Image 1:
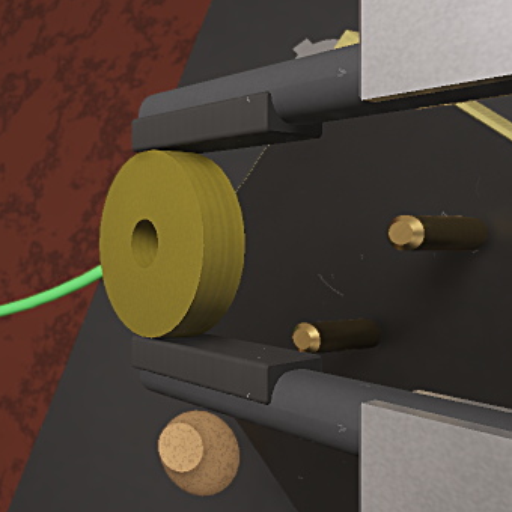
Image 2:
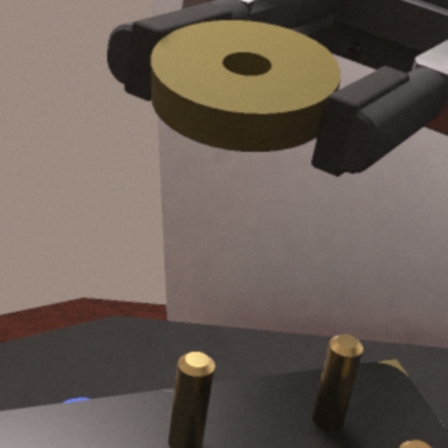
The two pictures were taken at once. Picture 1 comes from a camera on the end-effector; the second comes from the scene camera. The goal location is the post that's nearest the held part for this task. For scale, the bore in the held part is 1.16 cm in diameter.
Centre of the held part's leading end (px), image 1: [181, 244]
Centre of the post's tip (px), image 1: [400, 233]
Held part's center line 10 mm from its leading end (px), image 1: [144, 243]
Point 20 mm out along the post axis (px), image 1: [354, 232]
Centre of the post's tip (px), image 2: [197, 359]
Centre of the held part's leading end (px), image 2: [244, 102]
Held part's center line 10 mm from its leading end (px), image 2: [247, 64]
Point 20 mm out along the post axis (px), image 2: [205, 303]
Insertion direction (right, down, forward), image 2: [-0.19, 0.81, 0.55]
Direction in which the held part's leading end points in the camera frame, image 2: [-0.12, 0.75, 0.65]
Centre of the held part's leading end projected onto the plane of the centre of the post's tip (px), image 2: [205, 364]
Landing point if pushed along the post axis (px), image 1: [399, 243]
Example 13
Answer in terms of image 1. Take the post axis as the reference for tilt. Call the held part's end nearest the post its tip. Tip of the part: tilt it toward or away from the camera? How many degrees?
Away, 8°
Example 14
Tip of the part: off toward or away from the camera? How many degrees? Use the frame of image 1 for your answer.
Toward, 8°
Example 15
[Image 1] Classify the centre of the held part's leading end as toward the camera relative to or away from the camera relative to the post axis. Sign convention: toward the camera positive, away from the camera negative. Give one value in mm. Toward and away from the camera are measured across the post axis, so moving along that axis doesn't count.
0
